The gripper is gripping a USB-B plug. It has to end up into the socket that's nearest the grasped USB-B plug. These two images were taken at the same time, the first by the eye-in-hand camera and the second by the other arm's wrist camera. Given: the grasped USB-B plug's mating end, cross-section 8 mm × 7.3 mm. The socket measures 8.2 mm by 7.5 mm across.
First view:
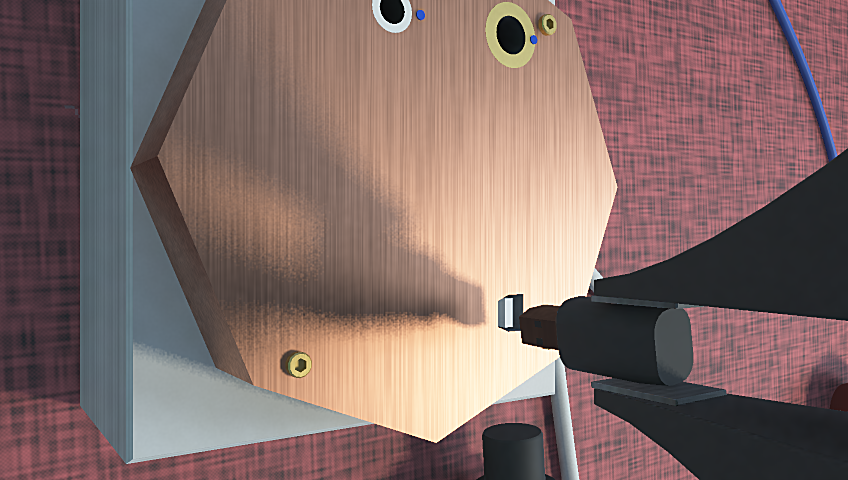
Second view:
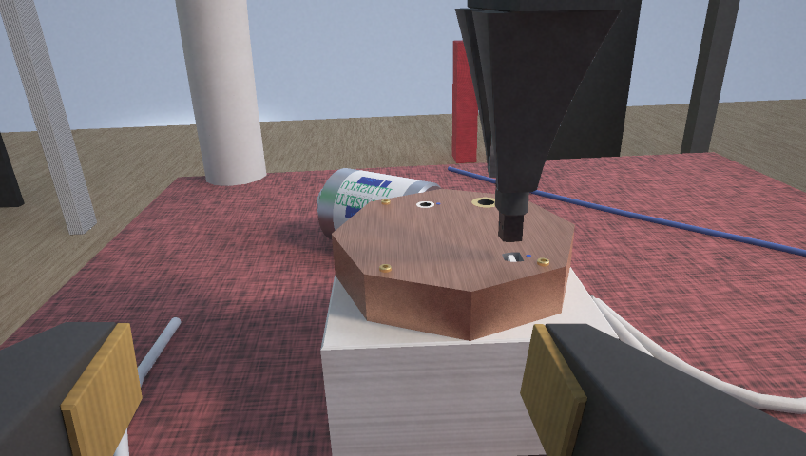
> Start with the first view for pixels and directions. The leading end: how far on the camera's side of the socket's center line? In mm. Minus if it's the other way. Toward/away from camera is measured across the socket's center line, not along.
1.8
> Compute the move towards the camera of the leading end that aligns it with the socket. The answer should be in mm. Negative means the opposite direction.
-1.8
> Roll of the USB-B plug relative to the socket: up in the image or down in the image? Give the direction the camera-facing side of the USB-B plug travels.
Down
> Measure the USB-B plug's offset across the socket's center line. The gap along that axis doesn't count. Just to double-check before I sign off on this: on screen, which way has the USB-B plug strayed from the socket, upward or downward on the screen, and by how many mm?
Downward, 2.2 mm
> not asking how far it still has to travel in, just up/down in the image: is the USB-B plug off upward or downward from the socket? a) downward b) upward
a
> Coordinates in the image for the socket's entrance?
[510, 313]
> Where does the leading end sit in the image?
[532, 326]
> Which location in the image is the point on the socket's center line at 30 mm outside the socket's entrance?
[617, 326]
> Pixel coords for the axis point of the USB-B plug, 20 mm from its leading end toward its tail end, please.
[606, 336]
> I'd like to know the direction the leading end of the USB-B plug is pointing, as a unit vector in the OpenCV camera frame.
[-0.55, 0.00, 0.83]
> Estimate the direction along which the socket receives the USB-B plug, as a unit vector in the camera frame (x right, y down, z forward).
[-0.55, 0.00, 0.83]
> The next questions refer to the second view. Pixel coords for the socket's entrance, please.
[512, 257]
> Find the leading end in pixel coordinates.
[509, 238]
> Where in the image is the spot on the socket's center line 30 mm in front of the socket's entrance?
[516, 186]
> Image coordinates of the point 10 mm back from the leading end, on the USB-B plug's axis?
[510, 214]
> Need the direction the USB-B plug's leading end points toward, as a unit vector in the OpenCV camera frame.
[0.03, 0.92, 0.40]
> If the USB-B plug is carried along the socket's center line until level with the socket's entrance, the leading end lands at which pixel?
[508, 259]
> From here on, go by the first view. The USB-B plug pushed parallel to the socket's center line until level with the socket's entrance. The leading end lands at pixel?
[503, 322]
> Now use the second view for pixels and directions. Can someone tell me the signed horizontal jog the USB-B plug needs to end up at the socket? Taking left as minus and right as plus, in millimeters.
+1.6 mm
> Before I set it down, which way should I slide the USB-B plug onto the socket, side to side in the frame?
Right
